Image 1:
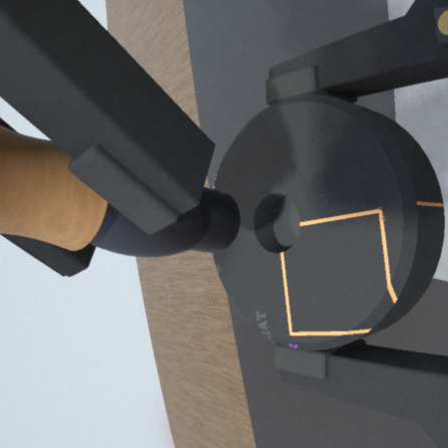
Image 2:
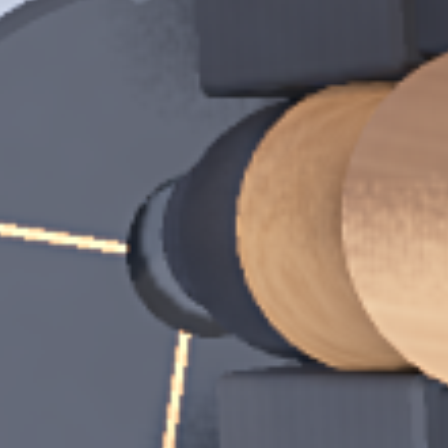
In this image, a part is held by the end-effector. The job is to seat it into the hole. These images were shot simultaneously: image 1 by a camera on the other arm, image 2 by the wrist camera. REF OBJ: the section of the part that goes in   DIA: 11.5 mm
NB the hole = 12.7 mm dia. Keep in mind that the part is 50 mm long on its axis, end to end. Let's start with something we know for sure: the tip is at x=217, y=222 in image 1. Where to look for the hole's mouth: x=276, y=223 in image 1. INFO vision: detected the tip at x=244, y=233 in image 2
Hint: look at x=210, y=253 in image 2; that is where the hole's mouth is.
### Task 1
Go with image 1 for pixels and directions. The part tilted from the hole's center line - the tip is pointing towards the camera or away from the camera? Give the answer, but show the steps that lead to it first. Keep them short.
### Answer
Tip at x=217, y=222
30 mm back along its center line: x=80, y=196
If it were straight, that would be at x=73, y=223
The difference has a component of 5.9 px towards the camera
At about 3.25 px/mm, that's 5.9 / 3.25 = 1.8 mm
Its rear end leans asin(1.8 / 30) = 3° that way, so its tip points away from the camera
Final answer: away
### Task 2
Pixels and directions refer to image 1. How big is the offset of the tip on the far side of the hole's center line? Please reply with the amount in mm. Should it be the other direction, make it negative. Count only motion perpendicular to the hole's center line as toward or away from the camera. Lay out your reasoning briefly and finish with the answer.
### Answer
Tip at x=217, y=222, hole at x=276, y=223
Gap along the axis ≈ 17.6 mm
Pushed straight in, it lands at x=277, y=221
Its miss has a component of 1.4 px towards the camera
Scale that way ≈ 3.69 px/mm
Offset = 1.4 / 3.69 = 0.4 mm
Final answer: -0.4
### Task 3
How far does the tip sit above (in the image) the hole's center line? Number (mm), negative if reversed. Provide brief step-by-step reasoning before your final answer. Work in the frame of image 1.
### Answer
Tip at x=217, y=222, hole at x=276, y=223
Gap along the axis ≈ 17.6 mm
Pushed straight in, it lands at x=277, y=221
Its miss has a component of 1.5 px up in the image
Scale that way ≈ 4.75 px/mm
Offset = 1.5 / 4.75 = 0.3 mm
Final answer: 0.3
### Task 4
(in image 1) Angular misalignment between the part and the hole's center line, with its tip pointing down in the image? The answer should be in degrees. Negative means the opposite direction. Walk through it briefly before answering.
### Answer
Tip at x=217, y=222
30 mm back along its center line: x=80, y=196
If it were straight, that would be at x=73, y=223
The difference has a component of 26.5 px up in the image
At about 6.89 px/mm, that's 26.5 / 6.89 = 3.8 mm
Its rear end leans asin(3.8 / 30) = 7° that way, so its tip points down in the image
Final answer: 7
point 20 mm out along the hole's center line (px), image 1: x=206, y=224
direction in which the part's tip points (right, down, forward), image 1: [0.57, 0.12, 0.82]
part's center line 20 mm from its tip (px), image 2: x=326, y=229
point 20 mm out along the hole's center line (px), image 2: x=246, y=222
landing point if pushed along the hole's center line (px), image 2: x=213, y=259
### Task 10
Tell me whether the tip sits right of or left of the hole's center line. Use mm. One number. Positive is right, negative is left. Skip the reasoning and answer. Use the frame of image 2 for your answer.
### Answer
0.2
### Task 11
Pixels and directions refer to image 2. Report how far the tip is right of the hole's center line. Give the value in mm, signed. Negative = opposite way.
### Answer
0.2
